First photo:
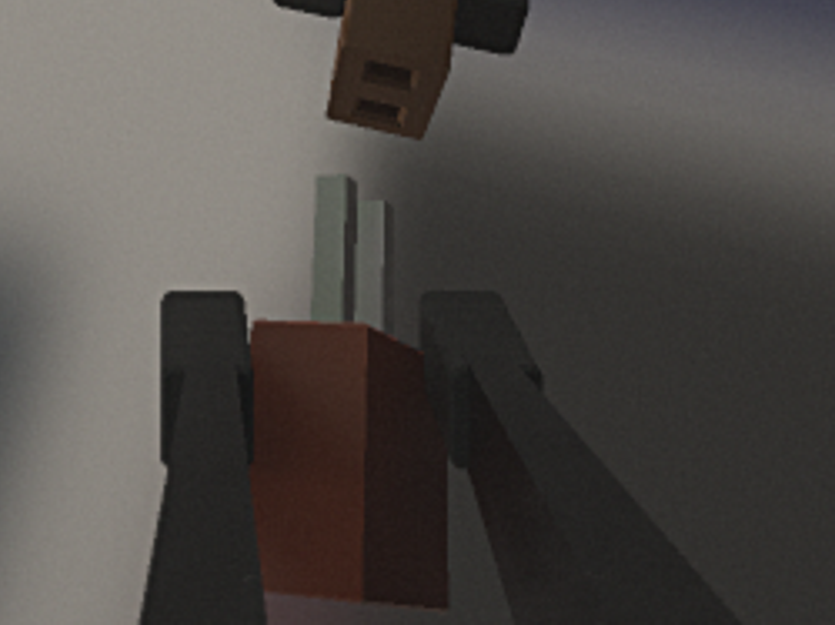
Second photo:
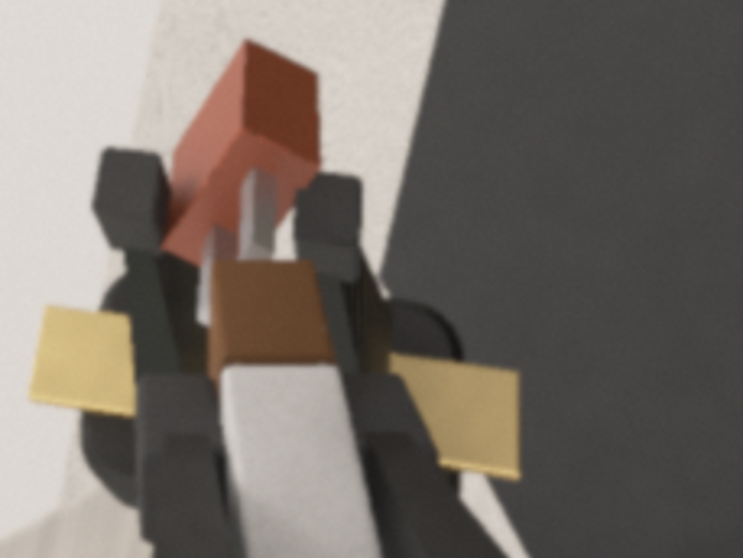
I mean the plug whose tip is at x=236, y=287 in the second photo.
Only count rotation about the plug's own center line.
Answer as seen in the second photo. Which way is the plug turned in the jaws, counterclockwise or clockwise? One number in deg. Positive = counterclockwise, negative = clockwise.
-28

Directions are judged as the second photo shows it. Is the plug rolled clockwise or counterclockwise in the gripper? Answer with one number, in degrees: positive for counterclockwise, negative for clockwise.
-28

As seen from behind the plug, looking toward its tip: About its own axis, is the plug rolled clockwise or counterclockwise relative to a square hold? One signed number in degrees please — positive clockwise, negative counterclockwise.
-28

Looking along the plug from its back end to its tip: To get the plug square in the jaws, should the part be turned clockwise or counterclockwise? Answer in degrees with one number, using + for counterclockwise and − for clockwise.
-28
